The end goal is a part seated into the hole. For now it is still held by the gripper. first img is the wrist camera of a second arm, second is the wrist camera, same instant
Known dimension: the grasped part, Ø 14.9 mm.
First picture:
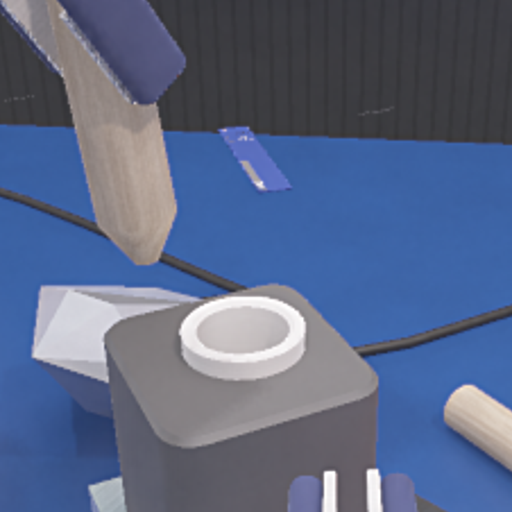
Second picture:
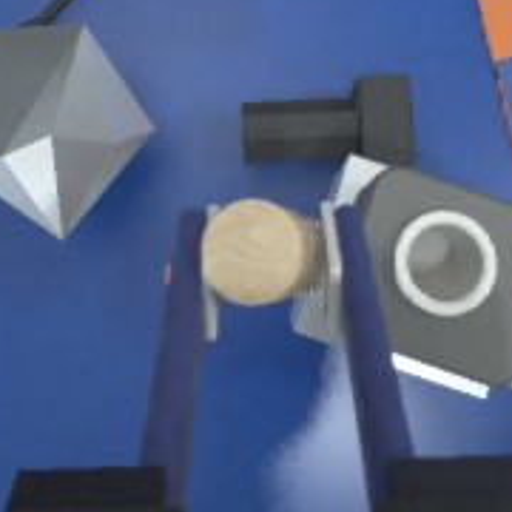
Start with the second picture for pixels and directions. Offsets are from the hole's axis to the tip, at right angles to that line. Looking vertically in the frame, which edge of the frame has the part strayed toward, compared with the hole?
The top edge
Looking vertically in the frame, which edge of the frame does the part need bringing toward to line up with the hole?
The bottom edge
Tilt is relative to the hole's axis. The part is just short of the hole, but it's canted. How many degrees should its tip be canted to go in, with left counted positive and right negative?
+10°
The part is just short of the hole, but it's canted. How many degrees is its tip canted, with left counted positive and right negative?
-10°
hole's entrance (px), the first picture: (243, 325)
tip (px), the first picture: (146, 260)
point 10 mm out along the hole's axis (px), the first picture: (240, 275)
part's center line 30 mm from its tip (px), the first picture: (113, 105)
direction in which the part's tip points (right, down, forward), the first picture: [0.11, 0.91, 0.39]
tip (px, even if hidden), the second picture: (307, 256)
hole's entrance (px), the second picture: (446, 262)
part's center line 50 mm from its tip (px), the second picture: (263, 252)
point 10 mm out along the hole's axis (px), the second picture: (455, 261)
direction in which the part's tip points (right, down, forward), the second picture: [0.17, 0.24, 0.96]
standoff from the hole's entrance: 1.3 mm
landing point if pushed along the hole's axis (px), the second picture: (306, 256)
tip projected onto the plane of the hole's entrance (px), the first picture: (147, 266)
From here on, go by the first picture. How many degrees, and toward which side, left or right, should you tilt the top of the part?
6 degrees, right
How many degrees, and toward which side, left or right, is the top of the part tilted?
6 degrees, left
